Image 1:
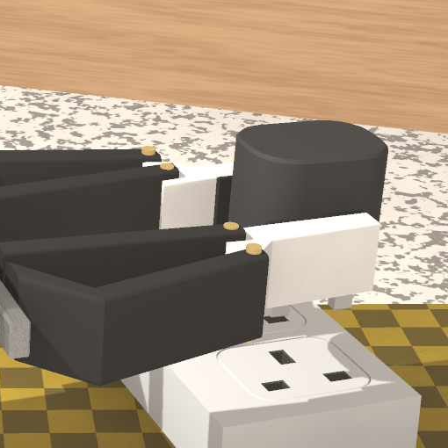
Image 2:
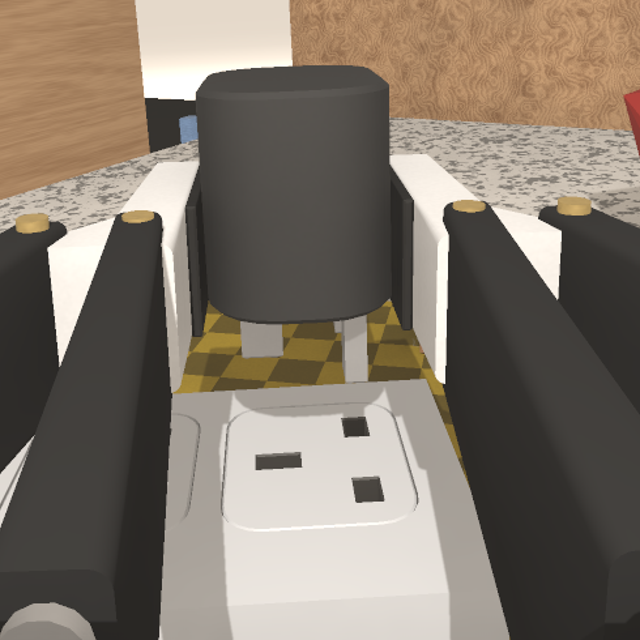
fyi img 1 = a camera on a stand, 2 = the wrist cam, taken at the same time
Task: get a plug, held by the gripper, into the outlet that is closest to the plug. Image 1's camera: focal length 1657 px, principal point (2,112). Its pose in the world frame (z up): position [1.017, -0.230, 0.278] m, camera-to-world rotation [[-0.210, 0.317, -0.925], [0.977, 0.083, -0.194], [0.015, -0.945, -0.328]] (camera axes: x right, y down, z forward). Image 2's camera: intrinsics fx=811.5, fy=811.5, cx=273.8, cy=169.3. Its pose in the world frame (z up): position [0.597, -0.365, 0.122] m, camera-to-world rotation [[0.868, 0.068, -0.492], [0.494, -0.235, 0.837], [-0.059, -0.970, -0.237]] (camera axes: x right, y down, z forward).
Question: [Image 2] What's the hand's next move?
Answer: Shift the plug 2 mm right and 1 mm farther from the camera. Then guide it straight in.
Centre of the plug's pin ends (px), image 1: (294,298)
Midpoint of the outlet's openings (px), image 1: (292,367)
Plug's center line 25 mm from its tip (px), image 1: (302,226)
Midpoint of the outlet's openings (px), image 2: (314,458)
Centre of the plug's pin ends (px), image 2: (300,352)
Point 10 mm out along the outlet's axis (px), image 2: (312,414)
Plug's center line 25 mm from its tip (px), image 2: (296,231)
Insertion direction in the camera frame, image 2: [0.06, 0.97, 0.24]
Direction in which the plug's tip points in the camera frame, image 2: [0.04, 0.98, 0.21]
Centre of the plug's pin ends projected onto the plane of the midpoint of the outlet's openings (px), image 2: (306,460)
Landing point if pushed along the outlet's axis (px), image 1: (288,365)
